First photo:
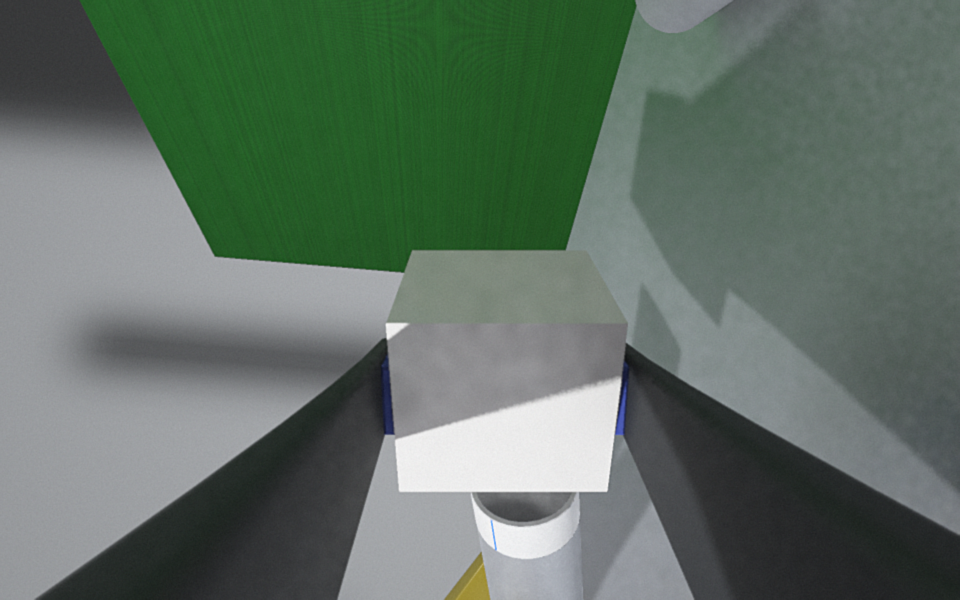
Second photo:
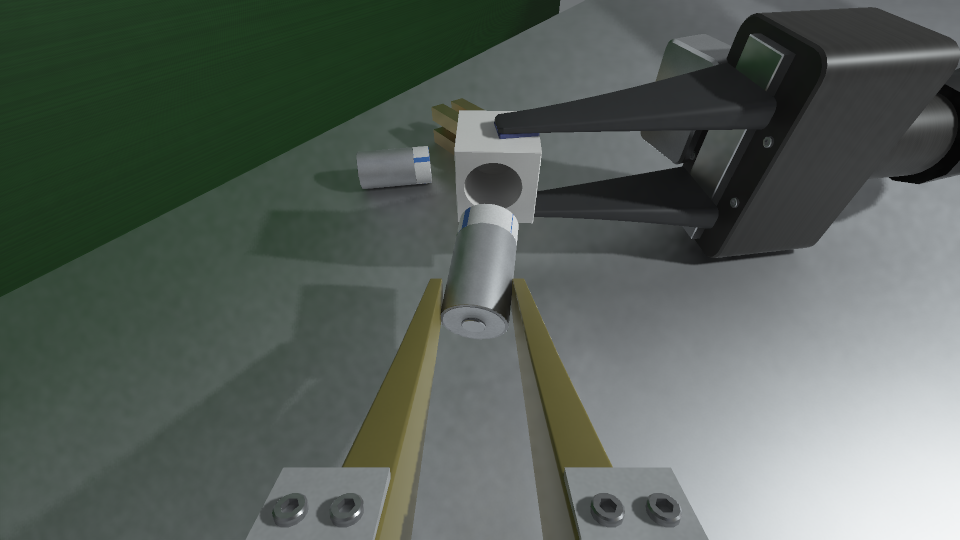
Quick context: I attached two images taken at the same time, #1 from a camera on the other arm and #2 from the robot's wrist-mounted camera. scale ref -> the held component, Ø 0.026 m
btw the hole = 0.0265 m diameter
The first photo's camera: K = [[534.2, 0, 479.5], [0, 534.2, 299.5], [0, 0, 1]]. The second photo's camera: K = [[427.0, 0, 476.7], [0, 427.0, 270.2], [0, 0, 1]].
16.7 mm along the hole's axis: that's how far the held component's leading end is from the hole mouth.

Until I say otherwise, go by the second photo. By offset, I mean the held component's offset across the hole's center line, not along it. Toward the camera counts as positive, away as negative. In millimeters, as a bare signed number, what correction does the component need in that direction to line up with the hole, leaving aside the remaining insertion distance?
7.2
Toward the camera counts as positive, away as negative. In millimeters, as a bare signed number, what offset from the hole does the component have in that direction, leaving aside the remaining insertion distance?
-7.2
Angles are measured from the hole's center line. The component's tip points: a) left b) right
b
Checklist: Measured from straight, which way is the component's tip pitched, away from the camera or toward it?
The tip is pitched 6.8° toward the camera.
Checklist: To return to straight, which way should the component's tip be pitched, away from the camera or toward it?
The tip should be pitched 6.8° away from the camera.
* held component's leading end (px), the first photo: (523, 480)
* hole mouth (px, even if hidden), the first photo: (494, 427)
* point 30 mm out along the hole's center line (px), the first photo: (493, 526)
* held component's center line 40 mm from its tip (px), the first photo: (534, 580)
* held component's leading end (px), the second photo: (489, 224)
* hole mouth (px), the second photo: (493, 188)
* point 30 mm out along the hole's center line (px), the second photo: (492, 232)
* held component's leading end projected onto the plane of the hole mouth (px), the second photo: (489, 200)
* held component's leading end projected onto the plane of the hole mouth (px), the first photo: (526, 423)
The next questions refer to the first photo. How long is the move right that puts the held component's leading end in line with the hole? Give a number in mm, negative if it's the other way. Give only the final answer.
-7.1
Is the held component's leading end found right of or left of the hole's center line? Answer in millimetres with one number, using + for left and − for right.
-7.1
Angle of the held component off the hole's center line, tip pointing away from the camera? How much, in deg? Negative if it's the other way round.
-6.3
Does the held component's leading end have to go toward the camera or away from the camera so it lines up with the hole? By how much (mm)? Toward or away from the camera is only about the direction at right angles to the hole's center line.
toward, 2.0 mm
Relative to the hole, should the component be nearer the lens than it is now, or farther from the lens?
Nearer
